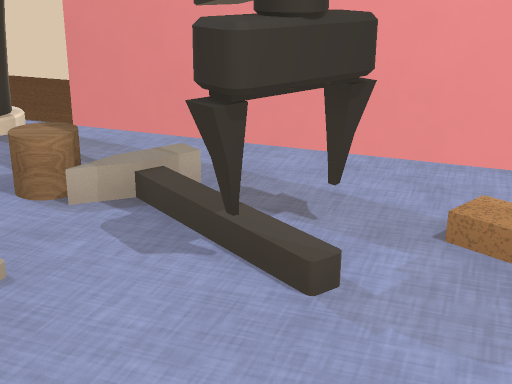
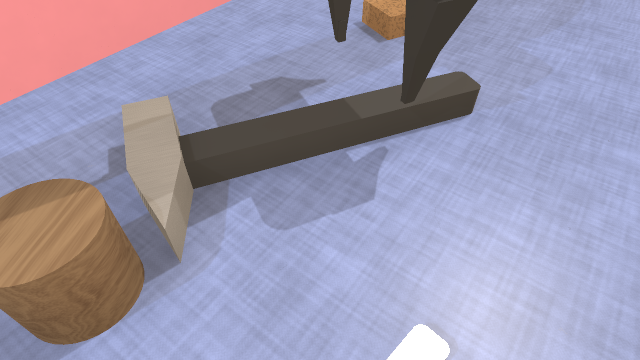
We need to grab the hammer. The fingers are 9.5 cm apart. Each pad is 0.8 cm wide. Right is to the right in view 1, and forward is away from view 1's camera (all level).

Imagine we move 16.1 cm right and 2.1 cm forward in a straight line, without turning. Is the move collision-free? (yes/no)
yes
